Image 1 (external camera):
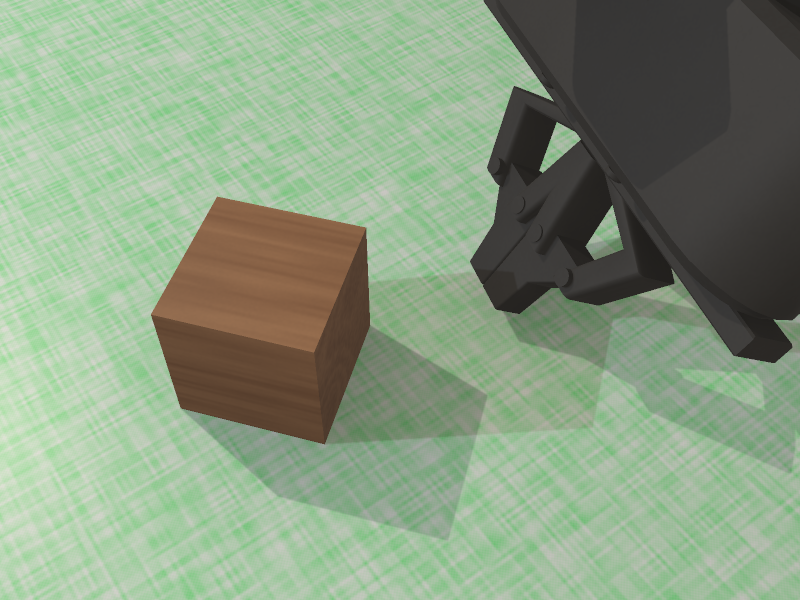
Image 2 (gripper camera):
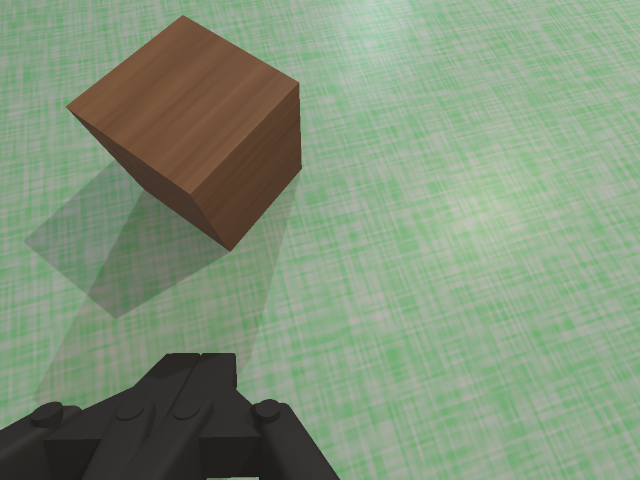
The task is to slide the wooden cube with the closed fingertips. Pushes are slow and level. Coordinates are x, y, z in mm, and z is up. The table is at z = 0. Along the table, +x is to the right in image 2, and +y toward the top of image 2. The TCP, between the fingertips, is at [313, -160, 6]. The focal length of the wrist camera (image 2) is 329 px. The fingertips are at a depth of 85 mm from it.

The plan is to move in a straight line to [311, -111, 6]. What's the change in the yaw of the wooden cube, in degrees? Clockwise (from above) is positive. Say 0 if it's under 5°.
-7
